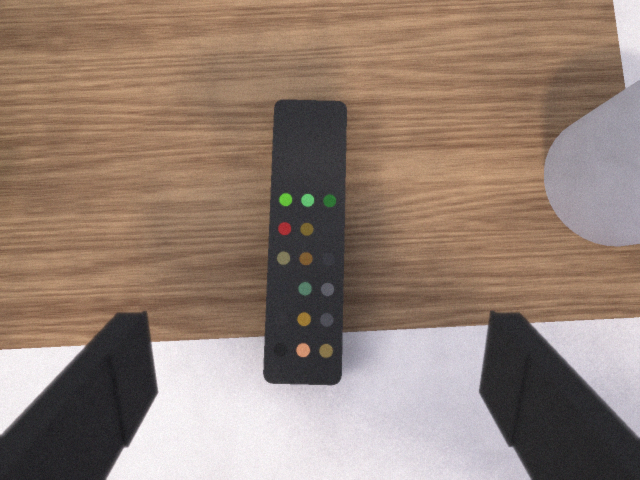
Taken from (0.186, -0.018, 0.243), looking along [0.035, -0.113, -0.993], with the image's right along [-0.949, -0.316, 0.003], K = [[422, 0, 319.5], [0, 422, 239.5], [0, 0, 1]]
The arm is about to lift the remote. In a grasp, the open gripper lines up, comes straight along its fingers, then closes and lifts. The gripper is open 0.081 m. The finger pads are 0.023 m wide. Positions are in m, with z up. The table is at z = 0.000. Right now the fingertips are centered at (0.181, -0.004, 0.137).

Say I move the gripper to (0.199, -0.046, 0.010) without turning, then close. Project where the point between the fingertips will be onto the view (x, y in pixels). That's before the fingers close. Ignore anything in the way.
(312, 234)

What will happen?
It's held firmly, and lifts cleanly.
